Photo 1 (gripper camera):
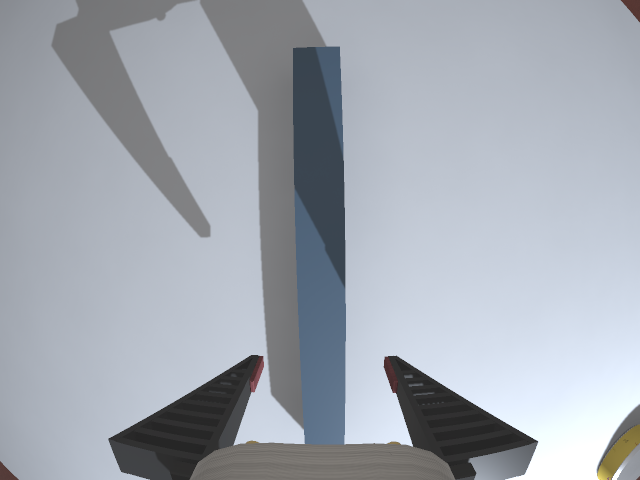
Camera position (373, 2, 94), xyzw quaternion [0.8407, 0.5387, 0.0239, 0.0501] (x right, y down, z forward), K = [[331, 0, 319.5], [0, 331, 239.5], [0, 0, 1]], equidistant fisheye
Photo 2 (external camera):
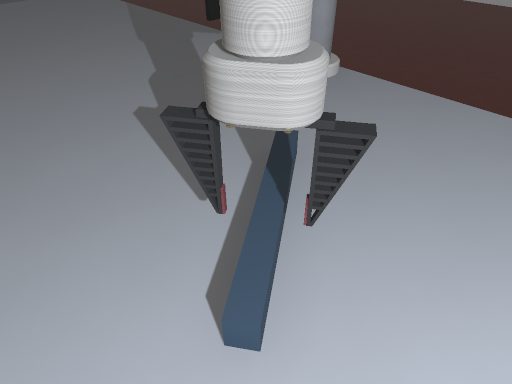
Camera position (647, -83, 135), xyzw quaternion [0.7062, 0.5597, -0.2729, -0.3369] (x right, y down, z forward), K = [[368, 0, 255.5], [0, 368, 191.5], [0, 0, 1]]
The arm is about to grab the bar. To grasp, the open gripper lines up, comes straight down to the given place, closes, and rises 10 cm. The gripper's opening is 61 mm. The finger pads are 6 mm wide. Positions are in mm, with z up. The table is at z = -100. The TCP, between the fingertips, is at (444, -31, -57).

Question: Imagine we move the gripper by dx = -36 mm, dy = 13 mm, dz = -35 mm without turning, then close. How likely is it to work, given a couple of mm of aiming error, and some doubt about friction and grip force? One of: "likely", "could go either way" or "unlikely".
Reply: likely

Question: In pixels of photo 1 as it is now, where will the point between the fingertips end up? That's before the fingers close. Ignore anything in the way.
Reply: (318, 274)

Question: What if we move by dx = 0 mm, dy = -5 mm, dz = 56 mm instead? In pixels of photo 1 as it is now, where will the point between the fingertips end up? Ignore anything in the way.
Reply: (310, 436)

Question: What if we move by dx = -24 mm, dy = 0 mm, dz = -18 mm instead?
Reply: (304, 310)

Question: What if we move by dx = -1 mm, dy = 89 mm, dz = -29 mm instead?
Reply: (459, 275)
